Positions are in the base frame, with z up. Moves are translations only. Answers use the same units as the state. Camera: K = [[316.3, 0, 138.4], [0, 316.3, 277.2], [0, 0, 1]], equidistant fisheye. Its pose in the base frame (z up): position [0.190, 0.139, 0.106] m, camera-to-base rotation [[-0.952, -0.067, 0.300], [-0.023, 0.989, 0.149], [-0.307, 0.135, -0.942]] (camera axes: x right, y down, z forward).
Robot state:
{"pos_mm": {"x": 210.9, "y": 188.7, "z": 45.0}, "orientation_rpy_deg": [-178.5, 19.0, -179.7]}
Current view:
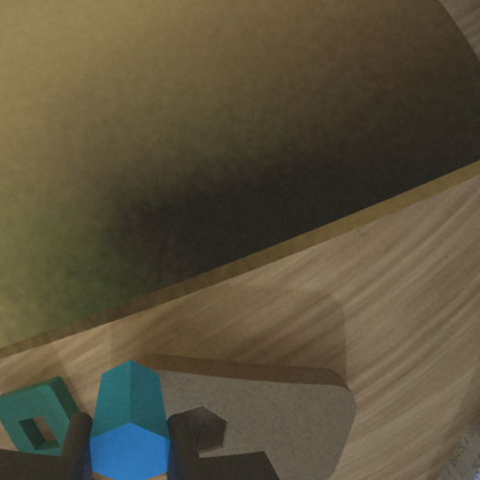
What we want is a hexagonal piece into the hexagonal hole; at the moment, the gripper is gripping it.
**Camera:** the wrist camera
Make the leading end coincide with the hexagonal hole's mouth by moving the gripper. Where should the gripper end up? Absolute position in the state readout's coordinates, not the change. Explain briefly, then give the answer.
Now at {"x": 210.9, "y": 188.7, "z": 45.0}
Move by {"x": -22.2, "y": 18.1, "z": -8.5}
x: 210.9 - 22.2 = 188.7
y: 188.7 + 18.1 = 206.8
z: 45.0 - 8.5 = 36.5
=> {"x": 188.7, "y": 206.8, "z": 36.5}
